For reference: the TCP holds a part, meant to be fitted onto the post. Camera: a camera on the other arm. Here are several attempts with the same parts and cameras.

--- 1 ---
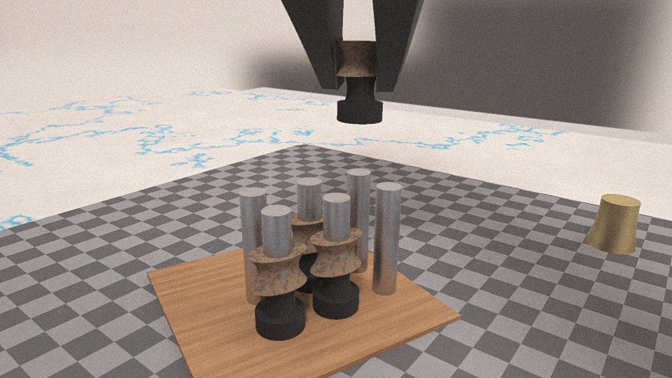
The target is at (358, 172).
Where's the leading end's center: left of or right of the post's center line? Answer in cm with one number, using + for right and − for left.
-0.04
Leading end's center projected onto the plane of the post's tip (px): (358, 172)
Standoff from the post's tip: 2.83 cm

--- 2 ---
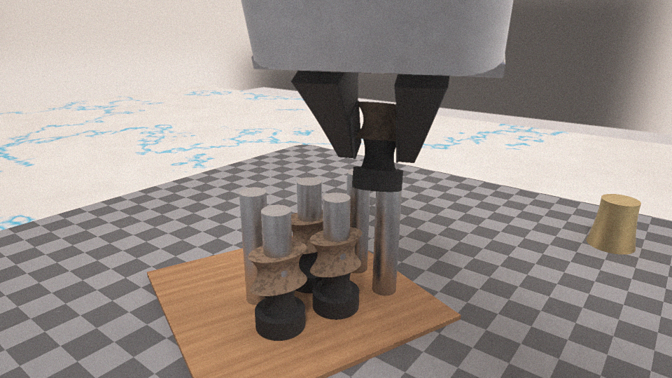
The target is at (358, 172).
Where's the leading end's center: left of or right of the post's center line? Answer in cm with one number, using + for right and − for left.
0.91
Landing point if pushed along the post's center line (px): (376, 194)
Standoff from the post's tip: 0.28 cm

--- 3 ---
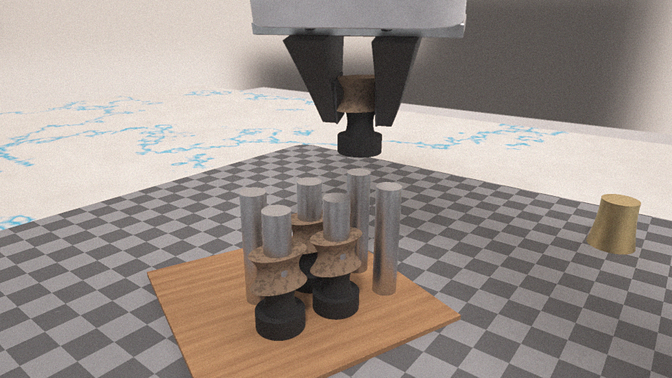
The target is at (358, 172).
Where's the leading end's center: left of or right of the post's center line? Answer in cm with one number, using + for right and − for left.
0.00
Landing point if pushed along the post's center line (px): (358, 172)
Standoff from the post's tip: 1.12 cm

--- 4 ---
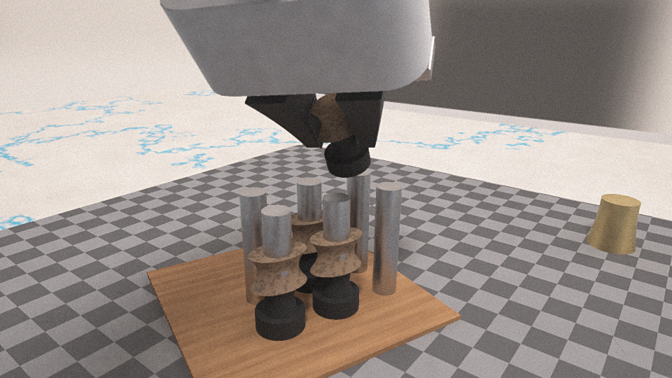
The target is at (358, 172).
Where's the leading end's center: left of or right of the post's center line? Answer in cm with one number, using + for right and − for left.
-0.53
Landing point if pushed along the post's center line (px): (349, 172)
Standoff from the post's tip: 0.50 cm

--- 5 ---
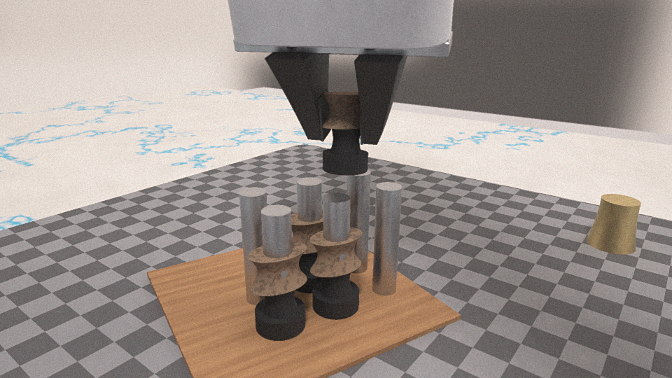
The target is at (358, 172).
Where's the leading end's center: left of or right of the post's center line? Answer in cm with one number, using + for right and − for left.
-0.73
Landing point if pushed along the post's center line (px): (344, 177)
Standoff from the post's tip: 0.40 cm

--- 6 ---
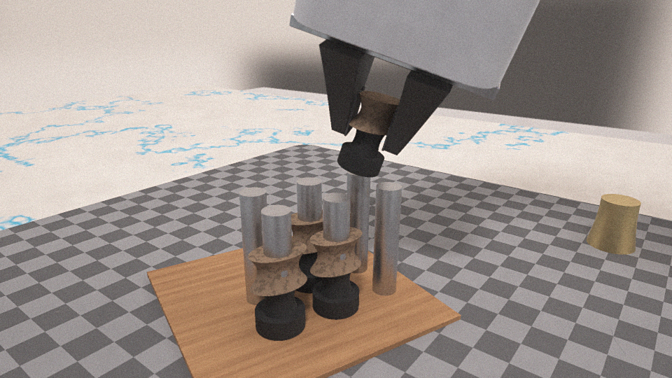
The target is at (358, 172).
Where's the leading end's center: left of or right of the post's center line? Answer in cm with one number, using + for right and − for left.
-0.06
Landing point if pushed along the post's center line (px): (357, 173)
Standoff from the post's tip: 0.35 cm

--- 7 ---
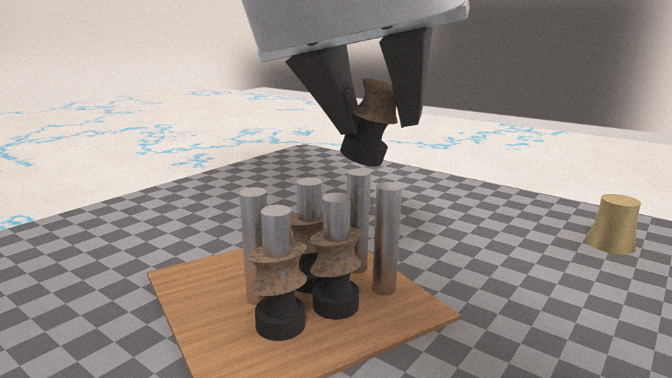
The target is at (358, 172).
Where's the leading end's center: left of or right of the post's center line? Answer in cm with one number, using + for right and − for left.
0.09
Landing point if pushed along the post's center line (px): (360, 173)
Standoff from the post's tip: 0.93 cm

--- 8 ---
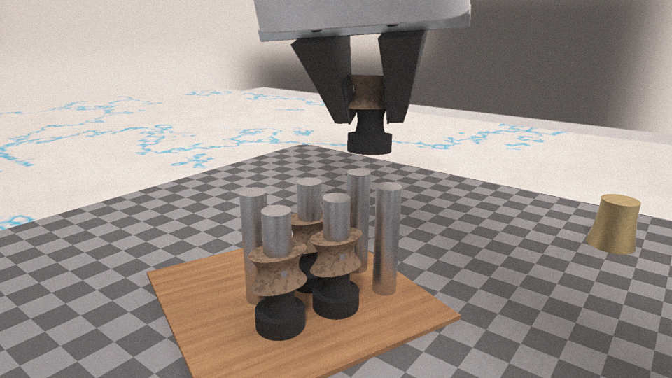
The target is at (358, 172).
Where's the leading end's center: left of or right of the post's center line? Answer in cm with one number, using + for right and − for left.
0.51
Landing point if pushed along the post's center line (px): (368, 172)
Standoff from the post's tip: 1.18 cm
